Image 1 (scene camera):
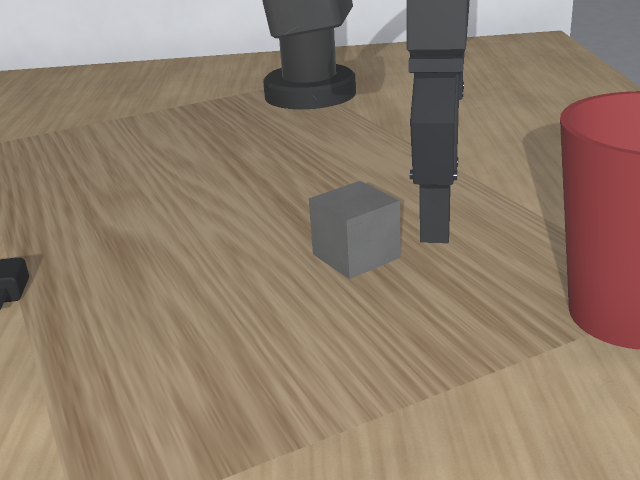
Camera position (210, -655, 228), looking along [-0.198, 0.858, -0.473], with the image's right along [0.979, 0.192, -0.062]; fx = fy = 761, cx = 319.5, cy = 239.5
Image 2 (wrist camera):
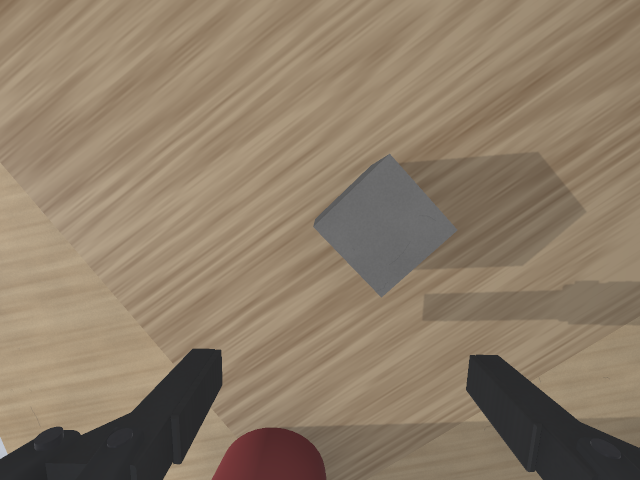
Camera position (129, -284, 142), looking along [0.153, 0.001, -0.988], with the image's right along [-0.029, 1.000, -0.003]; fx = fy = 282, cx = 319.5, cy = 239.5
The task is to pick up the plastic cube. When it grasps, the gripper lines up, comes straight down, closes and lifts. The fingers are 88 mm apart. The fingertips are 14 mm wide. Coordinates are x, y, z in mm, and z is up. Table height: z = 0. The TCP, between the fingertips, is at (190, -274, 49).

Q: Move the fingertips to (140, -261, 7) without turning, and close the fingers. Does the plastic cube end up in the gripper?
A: Yes
